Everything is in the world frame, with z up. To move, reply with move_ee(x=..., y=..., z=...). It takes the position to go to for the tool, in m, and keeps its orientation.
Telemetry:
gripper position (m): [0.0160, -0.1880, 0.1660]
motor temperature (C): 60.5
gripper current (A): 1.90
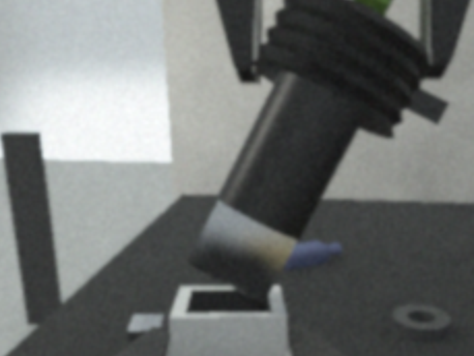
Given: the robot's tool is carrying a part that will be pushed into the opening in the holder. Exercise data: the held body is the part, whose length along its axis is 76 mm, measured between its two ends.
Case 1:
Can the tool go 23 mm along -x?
move_ee(x=-0.0070, y=-0.1880, z=0.1660)

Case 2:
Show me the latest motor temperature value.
60.5 C
